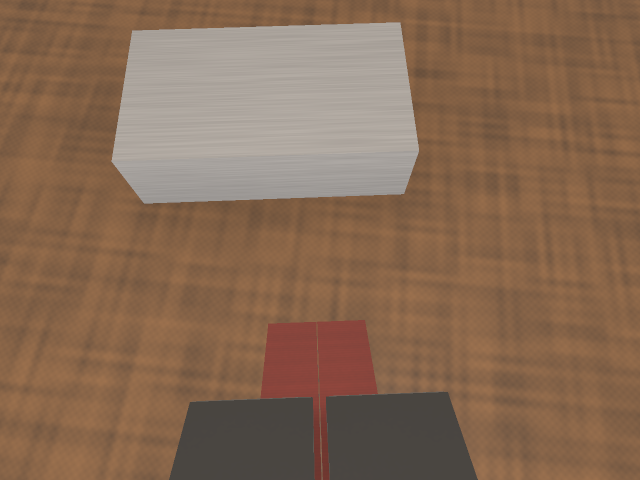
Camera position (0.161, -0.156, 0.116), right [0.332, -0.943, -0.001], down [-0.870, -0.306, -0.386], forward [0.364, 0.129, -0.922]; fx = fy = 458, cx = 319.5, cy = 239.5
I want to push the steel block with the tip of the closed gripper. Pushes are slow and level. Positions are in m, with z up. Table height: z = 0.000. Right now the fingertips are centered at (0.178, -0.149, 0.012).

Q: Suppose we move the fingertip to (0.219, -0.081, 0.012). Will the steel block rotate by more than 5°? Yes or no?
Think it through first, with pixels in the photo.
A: The push goes from (317, 341) to (136, 120).
In the photo, it goes mostly up.
The center of mass is at (270, 113).
The push's line passes left of the center of mass.
Pushing up, left of the center of mass, turns it clockwise.
Answer: Yes

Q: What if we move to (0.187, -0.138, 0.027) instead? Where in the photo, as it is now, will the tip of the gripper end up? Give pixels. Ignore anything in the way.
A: (280, 272)
